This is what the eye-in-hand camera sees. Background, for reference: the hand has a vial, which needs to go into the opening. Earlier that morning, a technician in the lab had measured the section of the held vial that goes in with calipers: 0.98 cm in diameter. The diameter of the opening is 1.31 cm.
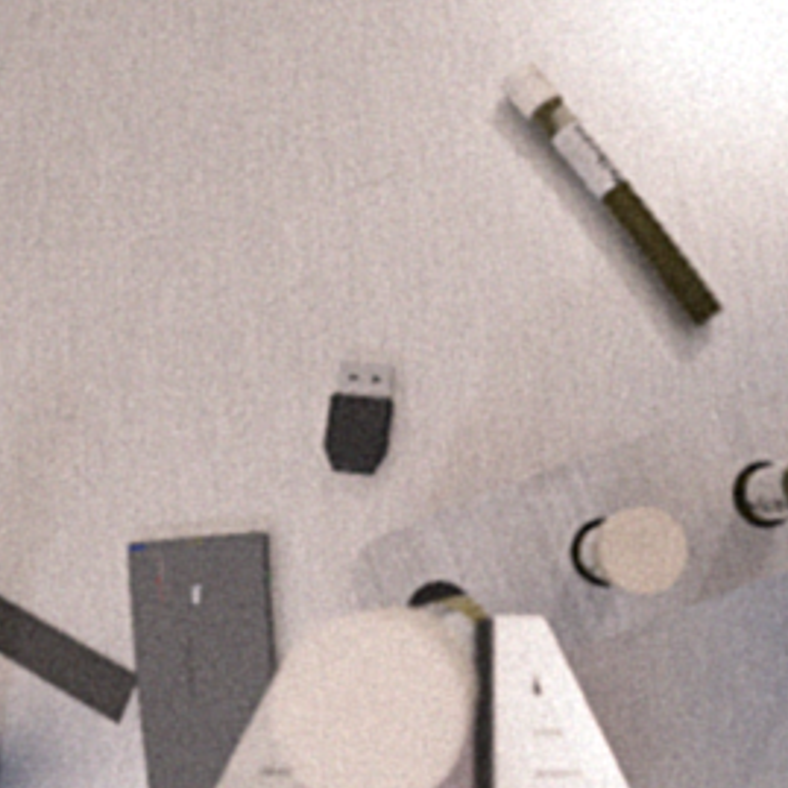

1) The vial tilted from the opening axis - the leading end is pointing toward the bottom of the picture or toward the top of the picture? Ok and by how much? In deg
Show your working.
Leading end at x=459, y=626
50 mm back along its center line: x=429, y=655
If it were straight, that would be at x=431, y=664
The difference has a component of 9.0 px toward the top of the picture
At about 9.82 px/mm, that's 9.0 / 9.82 = 0.9 mm
Its back end leans asin(0.9 / 50) = 1° that way, so its leading end points toward the bottom of the picture
Answer: Down, 1°

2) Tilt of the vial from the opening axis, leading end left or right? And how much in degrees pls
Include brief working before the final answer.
Leading end at x=459, y=626
50 mm back along its center line: x=429, y=655
If it were straight, that would be at x=431, y=664
The difference has a component of 2.6 px left
At about 9.84 px/mm, that's 2.6 / 9.84 = 0.3 mm
Its back end leans asin(0.3 / 50) = 0° that way
Answer: 0°

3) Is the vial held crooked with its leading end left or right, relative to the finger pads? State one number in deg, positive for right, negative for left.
1
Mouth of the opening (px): x=439, y=615
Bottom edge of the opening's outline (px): x=440, y=649

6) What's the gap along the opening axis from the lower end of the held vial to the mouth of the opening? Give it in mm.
Can't tell exactly when looking along the axis: about 22 to 40 mm. A side view would settle it.
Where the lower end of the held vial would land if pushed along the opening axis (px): x=467, y=615
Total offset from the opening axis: 5.3 mm
